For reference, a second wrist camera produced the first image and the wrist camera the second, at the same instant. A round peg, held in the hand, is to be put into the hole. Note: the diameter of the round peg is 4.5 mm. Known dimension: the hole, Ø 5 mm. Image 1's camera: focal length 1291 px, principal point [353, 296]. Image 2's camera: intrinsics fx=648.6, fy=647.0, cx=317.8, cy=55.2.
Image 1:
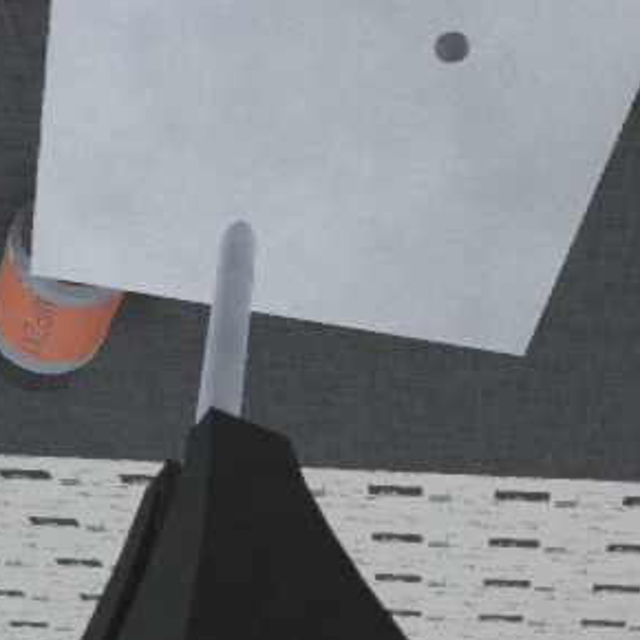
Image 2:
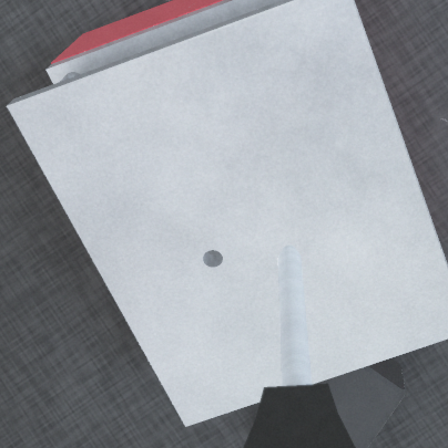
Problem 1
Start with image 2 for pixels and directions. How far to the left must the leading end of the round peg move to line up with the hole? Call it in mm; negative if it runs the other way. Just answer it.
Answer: 16.6

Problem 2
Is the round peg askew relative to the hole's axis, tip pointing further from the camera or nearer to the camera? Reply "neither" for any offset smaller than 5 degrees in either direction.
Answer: neither

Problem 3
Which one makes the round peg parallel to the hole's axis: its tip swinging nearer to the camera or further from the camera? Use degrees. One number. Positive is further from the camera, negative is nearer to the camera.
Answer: 1

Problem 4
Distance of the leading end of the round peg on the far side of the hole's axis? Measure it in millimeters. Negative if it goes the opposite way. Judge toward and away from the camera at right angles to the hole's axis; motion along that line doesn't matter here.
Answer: -24.0

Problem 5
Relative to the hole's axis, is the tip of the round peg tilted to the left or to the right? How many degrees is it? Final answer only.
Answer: Left, 1 degree

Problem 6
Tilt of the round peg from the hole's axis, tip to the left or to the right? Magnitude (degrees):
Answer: Left, 1 degree
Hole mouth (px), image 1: [452, 47]
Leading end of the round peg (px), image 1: [240, 229]
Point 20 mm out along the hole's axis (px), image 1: [461, 127]
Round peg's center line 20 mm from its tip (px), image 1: [228, 332]
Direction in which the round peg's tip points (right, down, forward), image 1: [0.00, -0.63, 0.78]
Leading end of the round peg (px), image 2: [289, 250]
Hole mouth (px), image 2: [212, 258]
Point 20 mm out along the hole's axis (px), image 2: [203, 312]
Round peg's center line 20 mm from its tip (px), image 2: [293, 321]
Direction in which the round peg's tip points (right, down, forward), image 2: [-0.08, -0.32, 0.94]
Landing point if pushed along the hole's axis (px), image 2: [287, 177]
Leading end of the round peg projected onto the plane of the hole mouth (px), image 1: [254, 99]
